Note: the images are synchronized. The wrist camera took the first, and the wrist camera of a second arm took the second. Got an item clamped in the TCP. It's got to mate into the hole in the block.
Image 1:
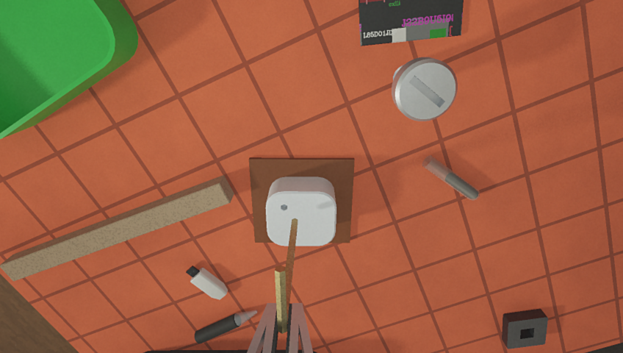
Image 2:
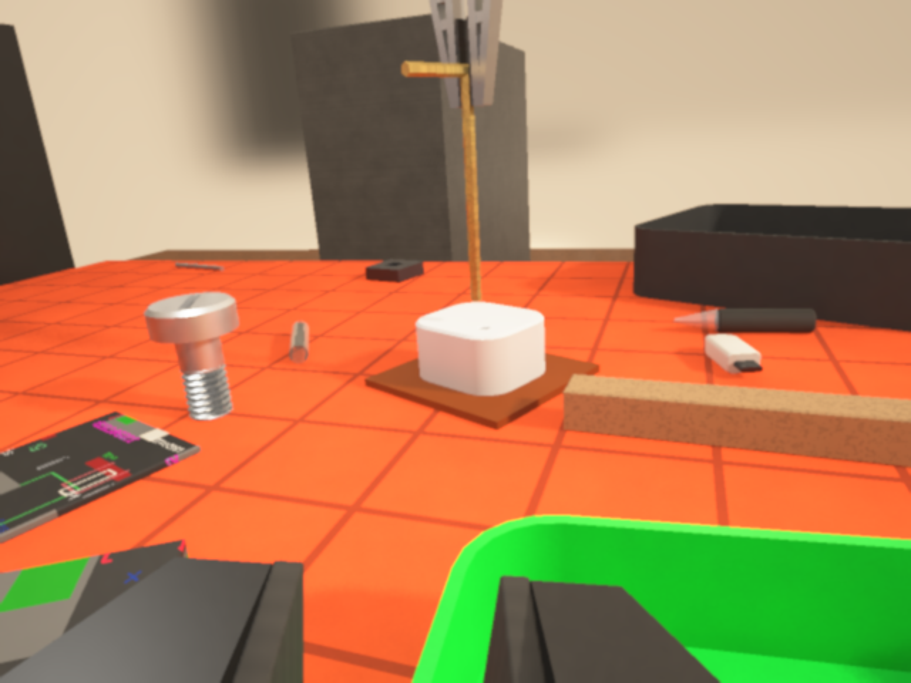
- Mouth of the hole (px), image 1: (284, 207)
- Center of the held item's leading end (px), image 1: (294, 220)
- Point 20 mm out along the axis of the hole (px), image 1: (281, 225)
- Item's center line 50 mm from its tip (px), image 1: (288, 276)
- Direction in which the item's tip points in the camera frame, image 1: [0.02, -0.41, 0.91]
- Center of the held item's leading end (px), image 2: (476, 300)
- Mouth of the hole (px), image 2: (483, 327)
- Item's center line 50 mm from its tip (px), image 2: (470, 162)
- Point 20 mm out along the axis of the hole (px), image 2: (481, 274)
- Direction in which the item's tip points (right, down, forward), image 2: [0.05, 0.94, 0.33]
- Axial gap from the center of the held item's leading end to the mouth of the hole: 9 mm
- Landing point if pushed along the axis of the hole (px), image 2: (477, 322)
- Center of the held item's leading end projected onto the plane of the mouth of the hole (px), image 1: (295, 213)

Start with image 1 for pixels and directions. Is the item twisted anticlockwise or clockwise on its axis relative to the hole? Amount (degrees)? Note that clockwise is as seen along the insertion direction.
Hard to tell from this view: somewhere between 20 degrees clockwise and 18 degrees anticlockwise. A closer look or another angle would help.

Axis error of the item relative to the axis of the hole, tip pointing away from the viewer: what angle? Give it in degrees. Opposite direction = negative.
0

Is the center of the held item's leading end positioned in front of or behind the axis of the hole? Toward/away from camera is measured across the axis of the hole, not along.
Behind

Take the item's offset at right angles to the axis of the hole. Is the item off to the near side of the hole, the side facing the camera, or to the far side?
far

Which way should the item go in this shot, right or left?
It should go left.

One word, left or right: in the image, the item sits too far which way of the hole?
right

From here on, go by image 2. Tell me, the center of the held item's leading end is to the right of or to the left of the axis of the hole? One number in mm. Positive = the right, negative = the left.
-2
